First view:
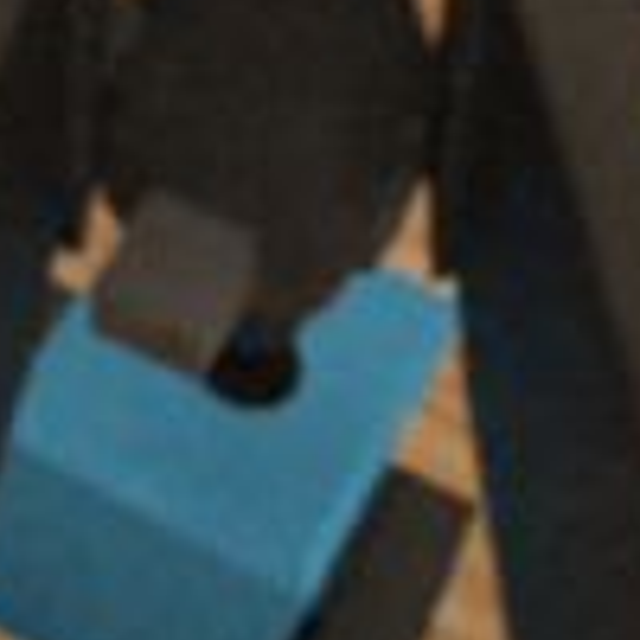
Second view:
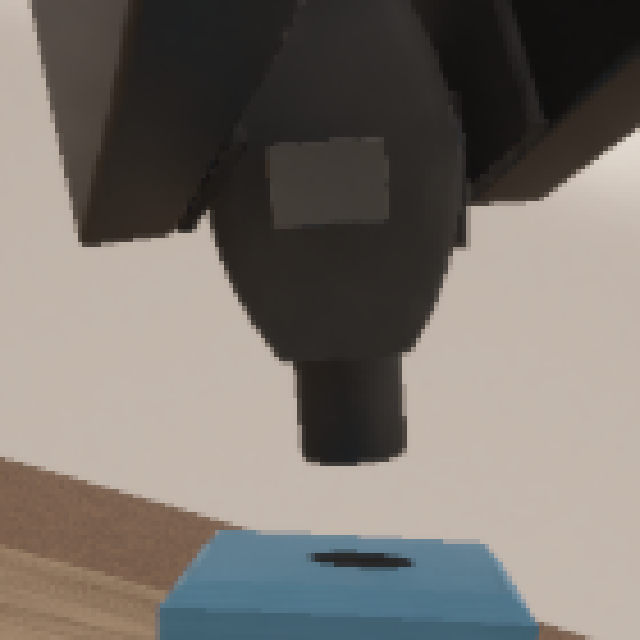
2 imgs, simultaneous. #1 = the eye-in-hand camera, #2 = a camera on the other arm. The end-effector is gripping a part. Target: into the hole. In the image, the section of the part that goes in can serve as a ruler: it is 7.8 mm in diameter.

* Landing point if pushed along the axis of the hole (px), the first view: (231, 365)
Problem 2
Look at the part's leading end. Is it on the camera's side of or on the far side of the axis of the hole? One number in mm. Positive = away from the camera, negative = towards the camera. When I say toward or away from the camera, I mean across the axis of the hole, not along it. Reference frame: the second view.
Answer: -1.0
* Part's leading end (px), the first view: (254, 305)
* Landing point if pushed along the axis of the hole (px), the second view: (349, 561)
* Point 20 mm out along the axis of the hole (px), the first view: (312, 198)
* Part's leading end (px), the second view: (354, 454)
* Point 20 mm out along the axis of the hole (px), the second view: (375, 290)
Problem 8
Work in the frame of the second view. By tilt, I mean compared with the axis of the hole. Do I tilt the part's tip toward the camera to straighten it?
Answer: Yes.
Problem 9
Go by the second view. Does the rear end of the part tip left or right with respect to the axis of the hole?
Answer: Left
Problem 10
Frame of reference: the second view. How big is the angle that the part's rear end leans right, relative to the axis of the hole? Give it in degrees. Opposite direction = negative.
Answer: -7
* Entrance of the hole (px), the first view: (248, 362)
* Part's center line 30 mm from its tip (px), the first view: (274, 37)
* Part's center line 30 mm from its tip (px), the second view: (322, 42)
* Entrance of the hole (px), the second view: (361, 559)
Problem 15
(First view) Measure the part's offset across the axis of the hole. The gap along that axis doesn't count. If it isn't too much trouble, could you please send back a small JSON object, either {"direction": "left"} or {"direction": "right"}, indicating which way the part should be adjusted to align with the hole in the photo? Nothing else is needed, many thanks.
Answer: {"direction": "right"}
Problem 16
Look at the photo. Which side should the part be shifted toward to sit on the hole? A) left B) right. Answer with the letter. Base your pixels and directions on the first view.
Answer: B
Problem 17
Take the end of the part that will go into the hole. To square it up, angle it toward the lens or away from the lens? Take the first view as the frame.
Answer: Toward the lens
